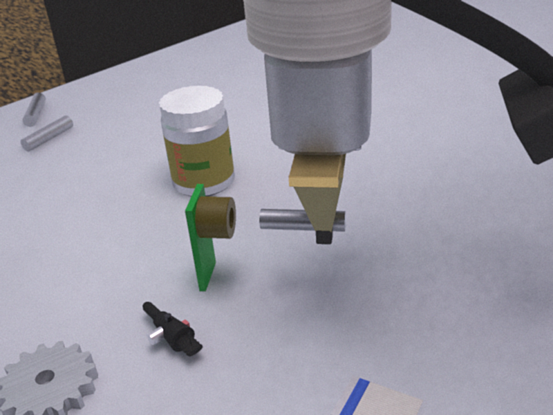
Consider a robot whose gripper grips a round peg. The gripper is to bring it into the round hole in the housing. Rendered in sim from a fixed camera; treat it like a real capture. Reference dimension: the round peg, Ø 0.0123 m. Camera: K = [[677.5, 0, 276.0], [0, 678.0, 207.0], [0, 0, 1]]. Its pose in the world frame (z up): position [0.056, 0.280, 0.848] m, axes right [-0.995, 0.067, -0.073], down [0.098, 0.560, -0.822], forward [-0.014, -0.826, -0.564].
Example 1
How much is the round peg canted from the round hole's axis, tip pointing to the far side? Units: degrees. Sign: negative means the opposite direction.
0

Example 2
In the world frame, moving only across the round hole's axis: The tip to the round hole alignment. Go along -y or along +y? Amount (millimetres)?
0.0 mm

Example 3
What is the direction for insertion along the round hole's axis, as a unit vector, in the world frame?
[0.98, -0.22, 0.00]

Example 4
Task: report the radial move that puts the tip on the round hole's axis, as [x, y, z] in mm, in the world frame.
[0.0, 0.0, 0.0]

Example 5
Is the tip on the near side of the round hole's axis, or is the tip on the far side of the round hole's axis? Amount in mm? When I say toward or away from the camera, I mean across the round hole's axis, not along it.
Can't tell exactly from this view: probably between 7.0 mm to the near side and 5.0 mm to the far side. A closer look or another angle would help.

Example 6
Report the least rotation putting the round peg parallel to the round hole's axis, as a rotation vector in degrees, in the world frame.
[0, 0, 0]

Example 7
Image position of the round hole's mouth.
(231, 217)

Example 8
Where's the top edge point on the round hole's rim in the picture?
(231, 207)

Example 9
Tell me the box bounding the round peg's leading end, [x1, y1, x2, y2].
[259, 208, 263, 229]

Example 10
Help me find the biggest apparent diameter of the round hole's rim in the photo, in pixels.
21

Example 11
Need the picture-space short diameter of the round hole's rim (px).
5

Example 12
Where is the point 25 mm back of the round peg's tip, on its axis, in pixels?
(302, 220)

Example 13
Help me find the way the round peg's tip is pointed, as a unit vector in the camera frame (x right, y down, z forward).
[-0.99, -0.03, 0.17]

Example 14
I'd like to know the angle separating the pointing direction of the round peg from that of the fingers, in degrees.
90

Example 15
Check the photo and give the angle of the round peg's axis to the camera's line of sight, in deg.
79

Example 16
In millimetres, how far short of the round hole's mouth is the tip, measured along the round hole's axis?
18.3 mm

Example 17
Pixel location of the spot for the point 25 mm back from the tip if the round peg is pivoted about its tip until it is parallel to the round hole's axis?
(302, 220)

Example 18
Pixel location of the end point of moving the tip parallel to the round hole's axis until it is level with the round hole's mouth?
(231, 217)
